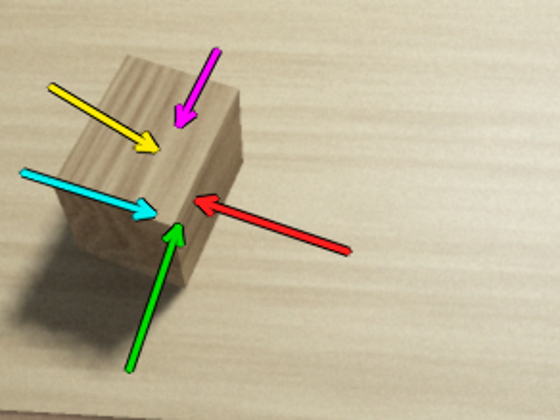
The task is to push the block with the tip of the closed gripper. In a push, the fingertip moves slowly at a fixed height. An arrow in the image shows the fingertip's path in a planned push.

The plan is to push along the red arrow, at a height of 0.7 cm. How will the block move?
It slides along with almost no turn.
